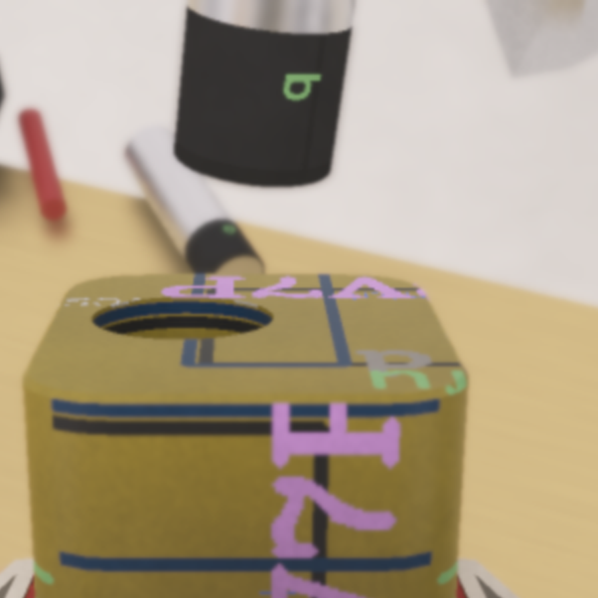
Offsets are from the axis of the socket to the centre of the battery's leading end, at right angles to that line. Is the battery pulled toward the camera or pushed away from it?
pushed

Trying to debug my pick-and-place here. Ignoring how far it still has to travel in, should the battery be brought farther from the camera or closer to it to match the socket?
Closer

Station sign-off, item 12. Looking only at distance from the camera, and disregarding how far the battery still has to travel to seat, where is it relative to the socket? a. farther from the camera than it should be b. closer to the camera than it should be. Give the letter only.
a

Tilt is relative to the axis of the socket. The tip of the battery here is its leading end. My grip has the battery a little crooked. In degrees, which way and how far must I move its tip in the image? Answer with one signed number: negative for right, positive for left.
-6°

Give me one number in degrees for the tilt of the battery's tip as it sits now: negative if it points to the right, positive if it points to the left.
+6°

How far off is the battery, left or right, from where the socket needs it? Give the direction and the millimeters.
6.4 mm right

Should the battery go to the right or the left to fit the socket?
It should go to the left.

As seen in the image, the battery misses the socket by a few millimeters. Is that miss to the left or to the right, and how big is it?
To the right, 6.4 mm

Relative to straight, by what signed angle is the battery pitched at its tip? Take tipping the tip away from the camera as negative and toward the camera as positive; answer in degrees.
-10°

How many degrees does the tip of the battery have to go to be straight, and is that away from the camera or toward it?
10°, toward the camera
